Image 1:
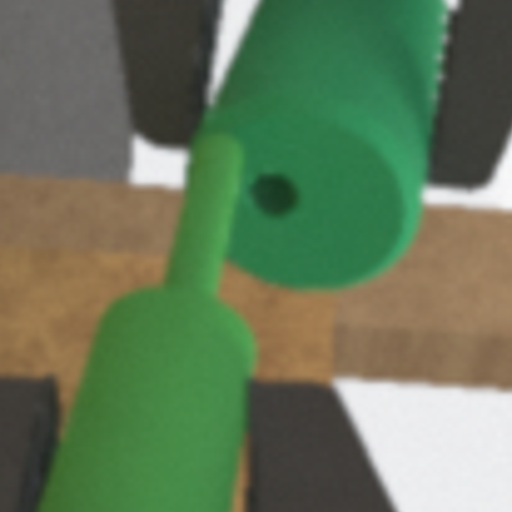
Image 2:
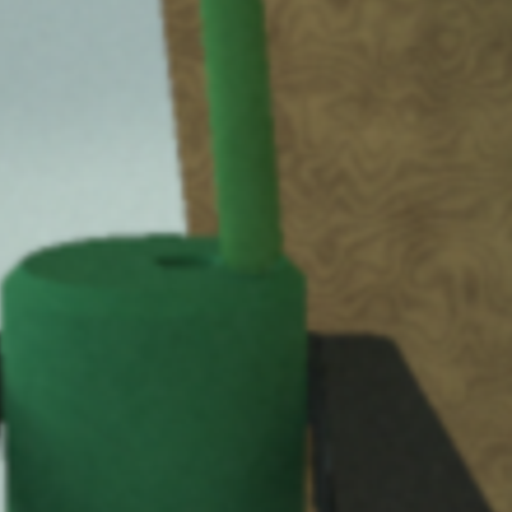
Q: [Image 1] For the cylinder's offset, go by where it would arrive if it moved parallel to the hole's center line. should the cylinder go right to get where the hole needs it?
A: yes
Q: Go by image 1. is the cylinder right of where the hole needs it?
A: no
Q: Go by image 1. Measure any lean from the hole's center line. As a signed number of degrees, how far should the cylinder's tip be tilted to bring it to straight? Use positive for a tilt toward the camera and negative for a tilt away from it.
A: -2°
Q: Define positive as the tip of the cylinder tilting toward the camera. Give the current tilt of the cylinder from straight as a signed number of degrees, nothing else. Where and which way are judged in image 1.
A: 2
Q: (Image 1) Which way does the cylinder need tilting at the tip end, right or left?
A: Right
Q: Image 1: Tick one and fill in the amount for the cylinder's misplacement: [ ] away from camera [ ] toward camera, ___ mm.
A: Toward camera, 5 mm
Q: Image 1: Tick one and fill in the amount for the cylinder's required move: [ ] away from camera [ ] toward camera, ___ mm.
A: Away from camera, 5 mm
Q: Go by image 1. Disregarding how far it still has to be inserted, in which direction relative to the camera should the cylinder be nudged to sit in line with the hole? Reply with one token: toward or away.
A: away
